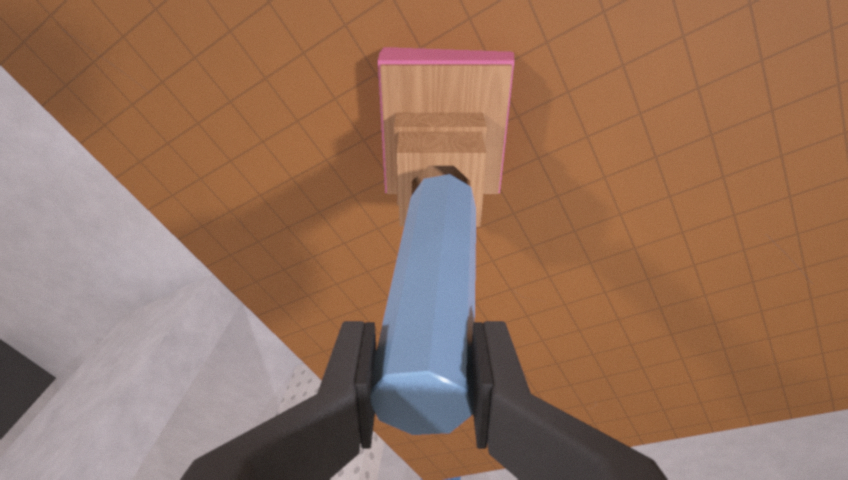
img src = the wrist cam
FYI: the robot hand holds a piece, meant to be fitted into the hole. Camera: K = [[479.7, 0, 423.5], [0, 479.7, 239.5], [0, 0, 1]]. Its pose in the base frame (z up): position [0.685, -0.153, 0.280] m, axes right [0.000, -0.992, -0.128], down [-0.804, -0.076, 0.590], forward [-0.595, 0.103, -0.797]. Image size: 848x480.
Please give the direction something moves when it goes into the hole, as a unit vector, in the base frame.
[0.00, 0.13, -0.99]
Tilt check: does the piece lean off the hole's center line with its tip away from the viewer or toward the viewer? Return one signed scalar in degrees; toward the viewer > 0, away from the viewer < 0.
-1
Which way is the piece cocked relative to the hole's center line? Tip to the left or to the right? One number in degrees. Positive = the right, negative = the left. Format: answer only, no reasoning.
5
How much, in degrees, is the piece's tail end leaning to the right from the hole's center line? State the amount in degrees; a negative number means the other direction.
-5
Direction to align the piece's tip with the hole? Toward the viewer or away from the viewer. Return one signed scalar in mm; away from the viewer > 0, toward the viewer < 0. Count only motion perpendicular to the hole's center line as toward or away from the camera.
4.9
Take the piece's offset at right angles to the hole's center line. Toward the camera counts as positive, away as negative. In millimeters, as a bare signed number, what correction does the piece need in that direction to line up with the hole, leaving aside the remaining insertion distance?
-4.9
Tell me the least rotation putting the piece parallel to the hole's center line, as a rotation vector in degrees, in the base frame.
[5, 0, 0]
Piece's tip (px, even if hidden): (443, 202)
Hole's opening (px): (440, 191)
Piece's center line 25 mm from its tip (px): (439, 241)
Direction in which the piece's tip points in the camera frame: [0.09, -0.59, 0.80]
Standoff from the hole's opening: 16.5 mm
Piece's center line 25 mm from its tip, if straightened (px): (446, 241)
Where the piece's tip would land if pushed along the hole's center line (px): (442, 181)
